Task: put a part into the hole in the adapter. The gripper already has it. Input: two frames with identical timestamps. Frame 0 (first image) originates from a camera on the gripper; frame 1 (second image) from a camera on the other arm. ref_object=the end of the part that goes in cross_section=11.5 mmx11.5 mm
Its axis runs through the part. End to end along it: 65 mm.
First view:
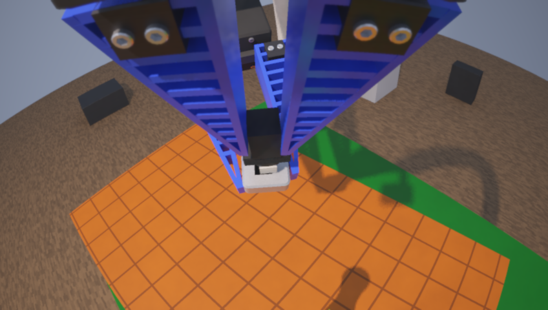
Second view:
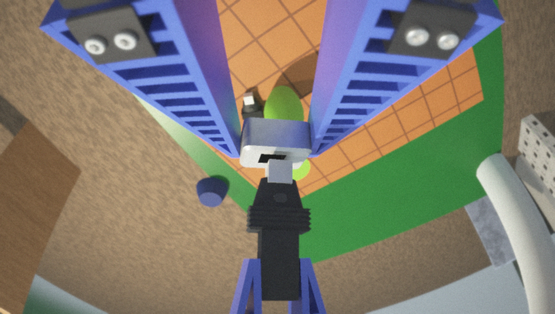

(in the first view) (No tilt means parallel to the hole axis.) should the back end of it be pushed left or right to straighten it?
right
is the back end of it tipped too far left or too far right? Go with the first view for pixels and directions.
left
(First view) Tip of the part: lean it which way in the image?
Left
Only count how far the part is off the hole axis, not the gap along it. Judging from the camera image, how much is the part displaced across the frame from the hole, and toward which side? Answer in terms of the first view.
3.5 mm toward the right
